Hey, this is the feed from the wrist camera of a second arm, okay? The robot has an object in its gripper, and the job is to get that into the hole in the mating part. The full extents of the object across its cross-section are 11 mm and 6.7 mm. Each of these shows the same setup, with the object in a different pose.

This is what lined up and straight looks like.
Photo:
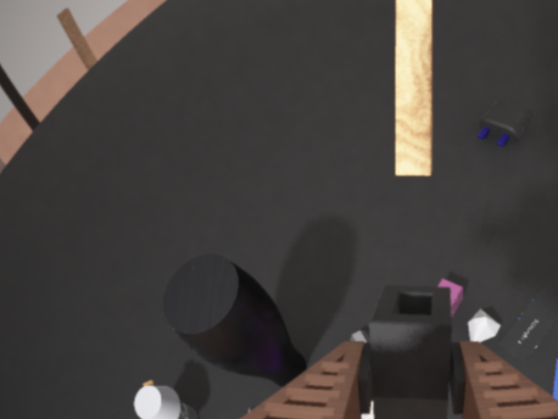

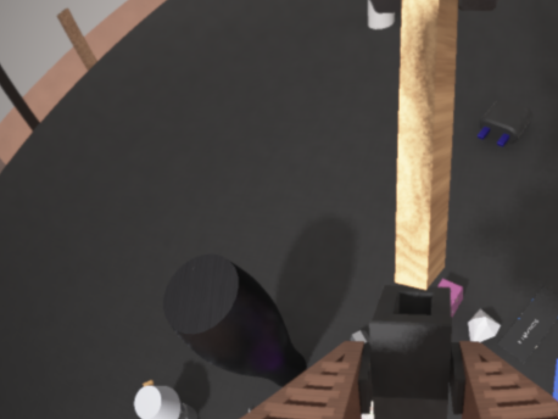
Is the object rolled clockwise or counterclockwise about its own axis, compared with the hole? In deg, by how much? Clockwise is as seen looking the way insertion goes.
clockwise, 18.9 deg

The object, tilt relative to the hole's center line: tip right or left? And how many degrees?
left, 1.6 deg

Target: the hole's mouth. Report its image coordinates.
[413, 302]

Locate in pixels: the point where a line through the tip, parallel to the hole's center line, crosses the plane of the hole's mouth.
[420, 306]

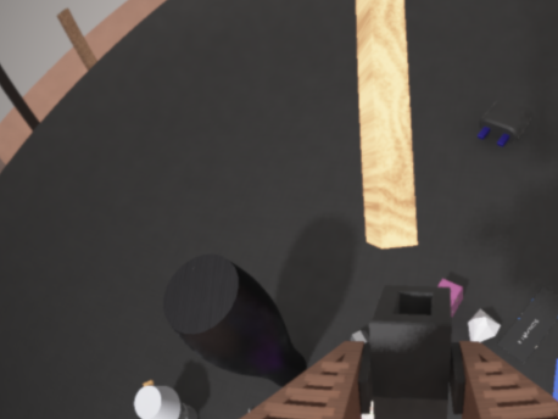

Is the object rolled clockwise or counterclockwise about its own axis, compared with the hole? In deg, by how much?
counterclockwise, 24.3 deg

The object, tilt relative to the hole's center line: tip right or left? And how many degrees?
right, 3.3 deg

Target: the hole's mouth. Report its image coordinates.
[413, 302]

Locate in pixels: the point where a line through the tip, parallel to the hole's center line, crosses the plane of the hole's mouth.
[391, 319]

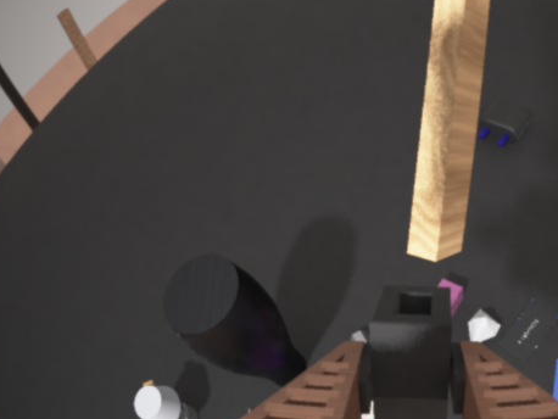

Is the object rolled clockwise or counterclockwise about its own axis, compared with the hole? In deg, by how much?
clockwise, 29.5 deg

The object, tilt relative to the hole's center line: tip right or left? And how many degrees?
left, 5.9 deg

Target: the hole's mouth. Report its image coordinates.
[413, 302]

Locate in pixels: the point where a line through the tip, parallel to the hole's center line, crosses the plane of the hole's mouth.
[433, 303]
